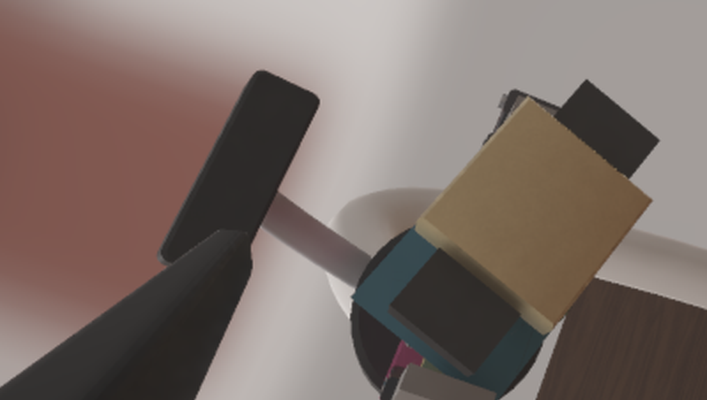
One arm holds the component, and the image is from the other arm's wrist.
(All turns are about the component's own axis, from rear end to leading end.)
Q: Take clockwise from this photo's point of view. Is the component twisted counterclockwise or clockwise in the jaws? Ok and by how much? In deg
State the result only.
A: 19 degrees clockwise
